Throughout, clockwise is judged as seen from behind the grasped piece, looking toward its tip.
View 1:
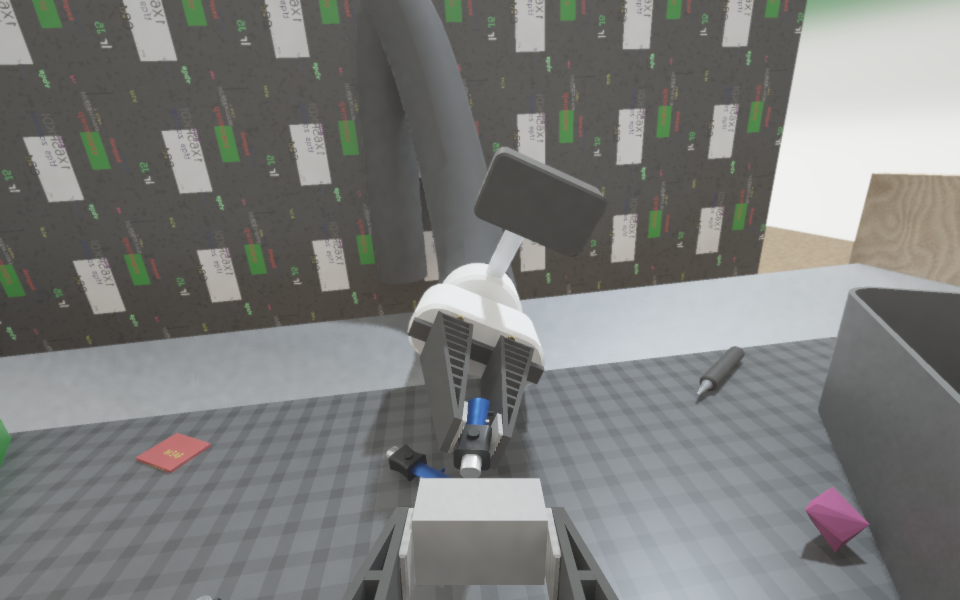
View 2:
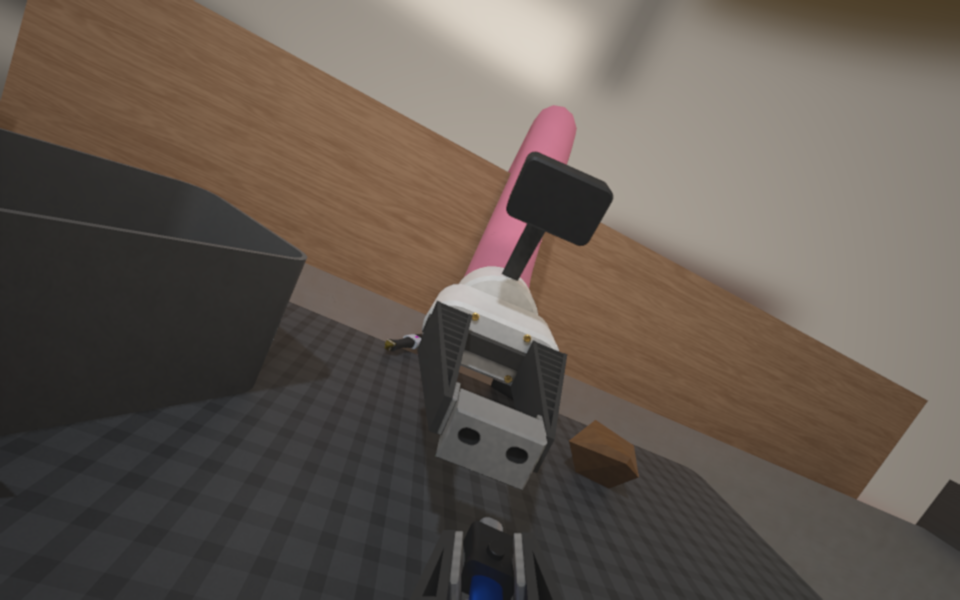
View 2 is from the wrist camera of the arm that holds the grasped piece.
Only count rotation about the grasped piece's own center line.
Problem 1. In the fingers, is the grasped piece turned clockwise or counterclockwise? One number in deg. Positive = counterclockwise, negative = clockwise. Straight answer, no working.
-23

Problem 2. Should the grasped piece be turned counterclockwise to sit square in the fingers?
yes
